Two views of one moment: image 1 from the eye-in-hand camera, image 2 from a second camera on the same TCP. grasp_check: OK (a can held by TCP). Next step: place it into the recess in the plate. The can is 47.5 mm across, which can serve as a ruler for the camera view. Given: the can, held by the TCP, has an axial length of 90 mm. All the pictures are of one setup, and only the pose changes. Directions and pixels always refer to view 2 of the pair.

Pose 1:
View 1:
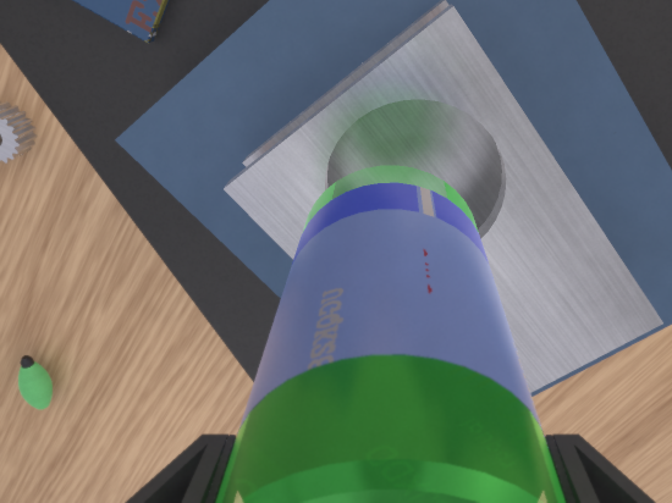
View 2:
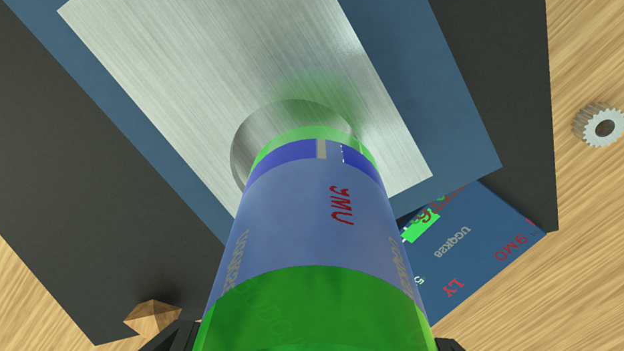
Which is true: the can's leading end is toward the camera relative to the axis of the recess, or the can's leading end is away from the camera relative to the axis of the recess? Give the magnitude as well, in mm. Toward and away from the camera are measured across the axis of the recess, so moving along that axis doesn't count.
Toward, 4.5 mm
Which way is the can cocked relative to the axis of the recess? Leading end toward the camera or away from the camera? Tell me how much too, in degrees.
0°
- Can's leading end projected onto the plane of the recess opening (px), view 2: [314, 154]
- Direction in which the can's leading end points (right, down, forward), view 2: [0.00, -0.45, 0.89]
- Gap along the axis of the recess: 26.6 mm

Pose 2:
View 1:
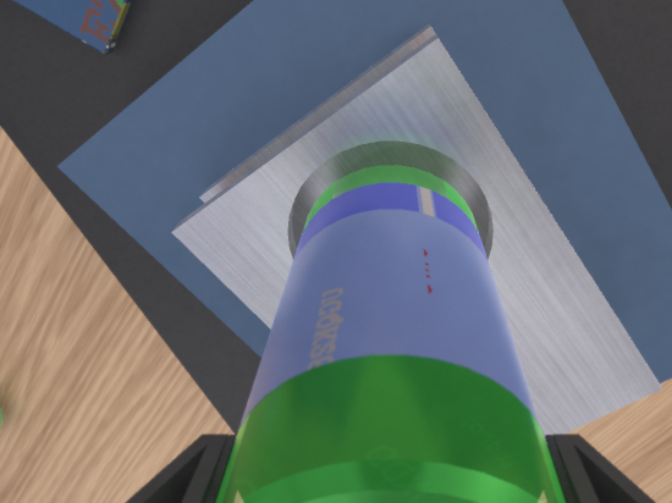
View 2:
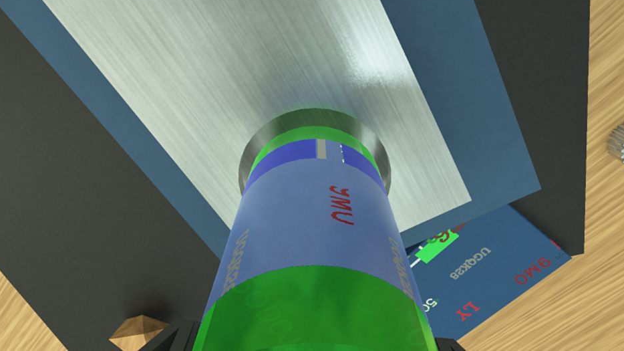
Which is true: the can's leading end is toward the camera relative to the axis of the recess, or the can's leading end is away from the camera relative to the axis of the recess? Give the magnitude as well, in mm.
0.0 mm
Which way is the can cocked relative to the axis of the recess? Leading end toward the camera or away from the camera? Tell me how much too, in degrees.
0°
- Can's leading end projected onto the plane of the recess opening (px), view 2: [314, 181]
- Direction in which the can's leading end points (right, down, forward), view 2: [0.00, -0.45, 0.89]
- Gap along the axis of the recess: 2.5 mm
